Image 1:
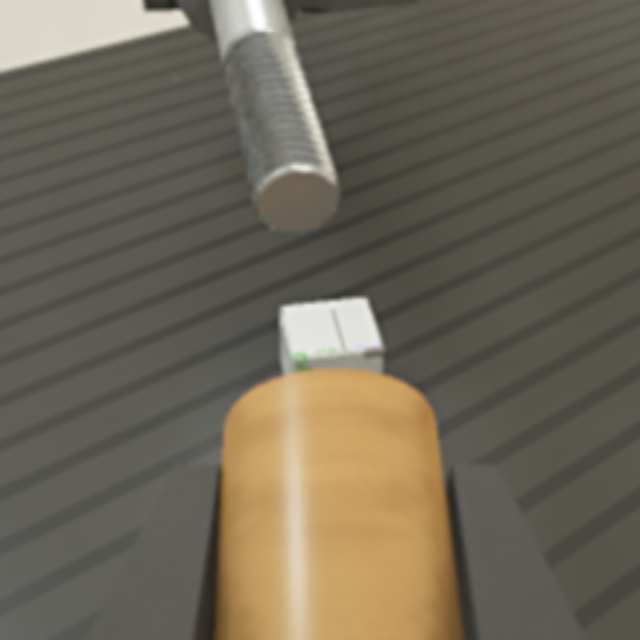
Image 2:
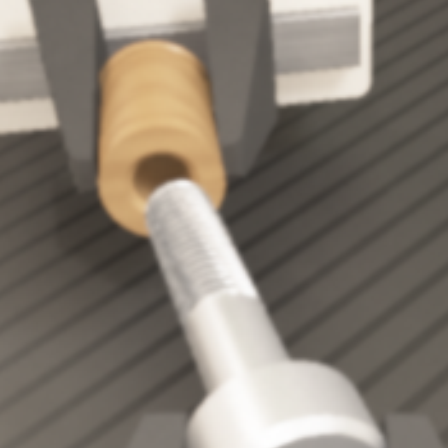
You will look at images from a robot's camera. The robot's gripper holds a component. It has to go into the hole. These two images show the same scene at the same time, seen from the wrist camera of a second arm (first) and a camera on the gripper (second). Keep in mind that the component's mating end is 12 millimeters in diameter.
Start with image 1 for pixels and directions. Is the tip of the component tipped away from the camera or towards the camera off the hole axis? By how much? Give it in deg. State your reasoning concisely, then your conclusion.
Tip at (298, 202)
30 mm back along its center line: (263, 71)
If it were straight, that would be at (295, 71)
The difference has a component of 2.0 px towards the camera
At about 5.73 px/mm, that's 2.0 / 5.73 = 0.3 mm
Its rear end leans asin(0.3 / 30) = 1° that way, so its tip points away from the camera
Final answer: Away, 1 degree

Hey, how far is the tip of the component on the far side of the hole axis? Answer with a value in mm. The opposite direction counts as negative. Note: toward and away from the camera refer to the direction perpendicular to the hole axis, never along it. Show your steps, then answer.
Image 1: tip at (298, 202), hole at (330, 432)
Image 2: tip at (177, 210), hole at (162, 184)
Let g be the gap along the axis, d the offset away from image 1's camera, and s the offset to the right in image 1
s ≈ -3.1 mm
In image 1 it looks 30.7 mm out along the axis: 0.84 g - 0.55 d - 0.01 s = 30.7
In image 2 it looks 4.6 mm out along the axis: 0.5 g + 0.86 d + 0.06 s = 4.6
Solving: g = 29.1 mm, d = -11.3 mm
Final answer: -11.3

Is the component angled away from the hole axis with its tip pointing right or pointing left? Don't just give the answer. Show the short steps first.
Tip at (298, 202)
30 mm back along its center line: (263, 71)
If it were straight, that would be at (295, 71)
The difference has a component of 31.0 px left
At about 6.5 px/mm, that's 31.0 / 6.5 = 4.8 mm
Its rear end leans asin(4.8 / 30) = 9° that way, so its tip points right
Final answer: Right
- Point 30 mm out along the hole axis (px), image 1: (322, 258)
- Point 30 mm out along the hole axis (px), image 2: (169, 269)
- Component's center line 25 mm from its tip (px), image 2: (213, 293)
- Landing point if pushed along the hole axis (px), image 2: (169, 132)
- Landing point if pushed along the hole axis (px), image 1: (302, 378)
